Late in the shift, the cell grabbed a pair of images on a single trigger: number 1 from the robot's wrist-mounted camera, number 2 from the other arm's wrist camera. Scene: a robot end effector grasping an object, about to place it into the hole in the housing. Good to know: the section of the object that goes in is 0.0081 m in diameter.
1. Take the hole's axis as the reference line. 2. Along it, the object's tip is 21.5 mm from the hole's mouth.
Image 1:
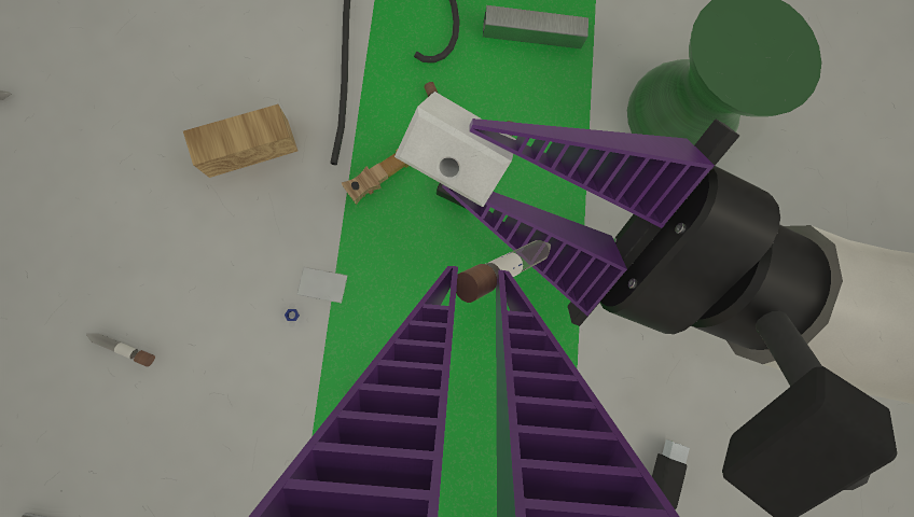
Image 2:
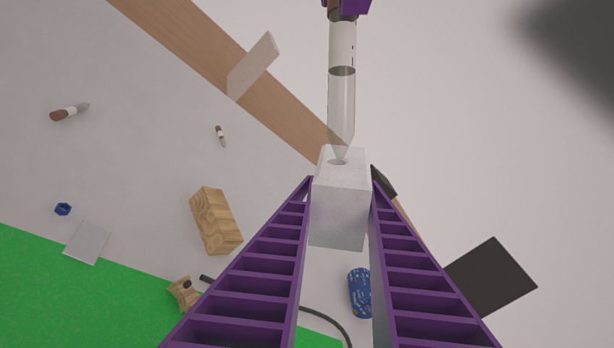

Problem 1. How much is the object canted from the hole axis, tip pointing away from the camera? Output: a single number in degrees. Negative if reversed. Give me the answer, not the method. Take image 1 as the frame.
3

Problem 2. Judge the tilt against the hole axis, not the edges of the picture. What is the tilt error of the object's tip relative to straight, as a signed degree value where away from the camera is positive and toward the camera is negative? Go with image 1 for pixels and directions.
+3°

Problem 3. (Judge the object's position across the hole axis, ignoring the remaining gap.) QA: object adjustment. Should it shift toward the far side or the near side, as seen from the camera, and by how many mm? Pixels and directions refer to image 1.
Near side, 12 mm

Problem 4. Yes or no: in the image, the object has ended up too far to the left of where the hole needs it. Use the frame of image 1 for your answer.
No

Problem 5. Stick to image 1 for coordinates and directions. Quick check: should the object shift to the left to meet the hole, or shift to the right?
It should shift to the left.

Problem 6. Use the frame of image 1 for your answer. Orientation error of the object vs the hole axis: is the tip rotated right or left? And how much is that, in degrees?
29° right

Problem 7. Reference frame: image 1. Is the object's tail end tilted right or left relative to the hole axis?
Left

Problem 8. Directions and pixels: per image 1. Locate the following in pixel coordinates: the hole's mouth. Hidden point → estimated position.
(448, 168)

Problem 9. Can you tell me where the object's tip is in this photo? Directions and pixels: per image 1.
(548, 245)

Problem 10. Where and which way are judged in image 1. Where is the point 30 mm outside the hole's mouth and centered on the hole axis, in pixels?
(432, 195)

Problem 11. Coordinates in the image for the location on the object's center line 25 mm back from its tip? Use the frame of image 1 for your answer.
(514, 262)

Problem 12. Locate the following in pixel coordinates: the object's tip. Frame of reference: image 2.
(340, 158)

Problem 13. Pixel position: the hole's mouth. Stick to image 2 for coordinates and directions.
(336, 160)

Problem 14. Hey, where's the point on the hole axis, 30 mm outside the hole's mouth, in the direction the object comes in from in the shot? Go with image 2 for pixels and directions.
(343, 94)

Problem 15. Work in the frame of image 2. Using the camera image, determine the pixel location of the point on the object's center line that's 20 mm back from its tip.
(341, 91)

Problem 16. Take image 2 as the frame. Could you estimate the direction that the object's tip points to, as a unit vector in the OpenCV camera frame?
[-0.03, 1.00, -0.06]

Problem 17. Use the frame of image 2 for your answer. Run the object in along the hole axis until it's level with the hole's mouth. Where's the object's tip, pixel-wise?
(333, 220)

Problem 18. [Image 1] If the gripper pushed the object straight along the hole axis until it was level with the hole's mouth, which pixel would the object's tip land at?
(549, 222)
